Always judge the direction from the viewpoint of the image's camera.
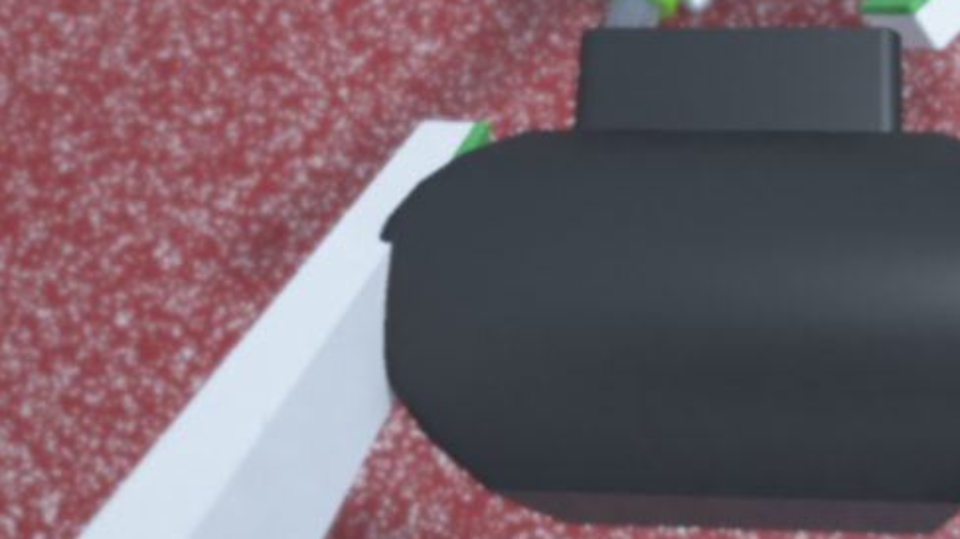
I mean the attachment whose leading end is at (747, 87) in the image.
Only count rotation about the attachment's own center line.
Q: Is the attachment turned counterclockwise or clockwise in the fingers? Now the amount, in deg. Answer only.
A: counterclockwise, 4°
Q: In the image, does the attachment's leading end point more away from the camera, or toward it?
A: away
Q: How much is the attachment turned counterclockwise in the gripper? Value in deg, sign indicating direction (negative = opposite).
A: +4
